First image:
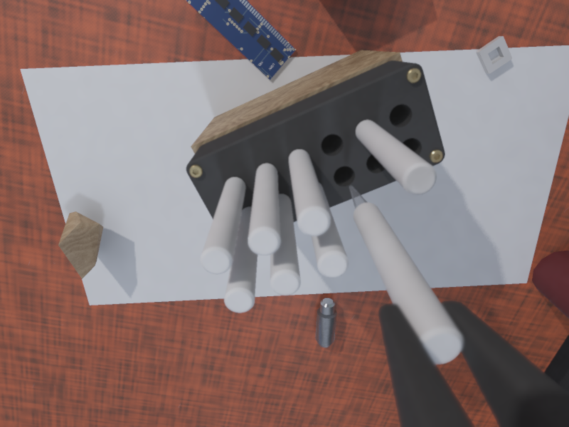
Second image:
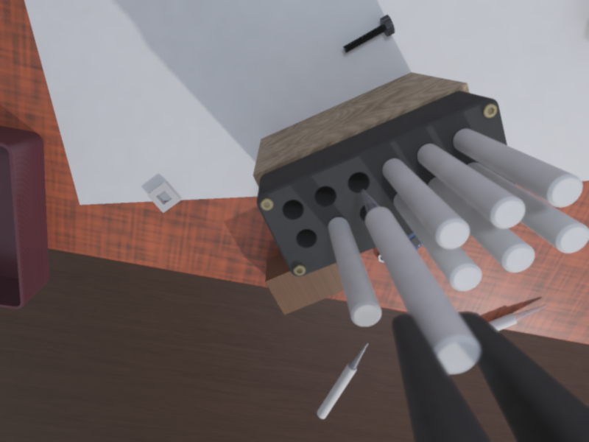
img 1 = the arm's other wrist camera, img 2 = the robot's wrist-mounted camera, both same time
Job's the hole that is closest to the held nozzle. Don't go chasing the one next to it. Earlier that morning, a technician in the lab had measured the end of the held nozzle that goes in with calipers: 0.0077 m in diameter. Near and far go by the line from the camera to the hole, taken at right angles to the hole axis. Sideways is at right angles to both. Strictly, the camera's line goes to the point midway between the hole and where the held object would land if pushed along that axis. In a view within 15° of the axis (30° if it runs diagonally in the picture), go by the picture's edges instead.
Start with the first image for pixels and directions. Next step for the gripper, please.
It's lined up and straight, so push it straight in.
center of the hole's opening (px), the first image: (344, 176)
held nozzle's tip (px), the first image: (350, 186)
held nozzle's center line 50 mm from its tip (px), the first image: (375, 230)
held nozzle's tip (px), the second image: (362, 190)
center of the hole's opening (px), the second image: (358, 182)
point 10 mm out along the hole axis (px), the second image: (362, 189)
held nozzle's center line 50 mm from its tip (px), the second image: (388, 235)
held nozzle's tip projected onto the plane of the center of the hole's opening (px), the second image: (357, 181)
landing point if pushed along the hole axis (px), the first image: (345, 177)
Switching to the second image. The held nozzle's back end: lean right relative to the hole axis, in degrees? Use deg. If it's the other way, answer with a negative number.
0.0
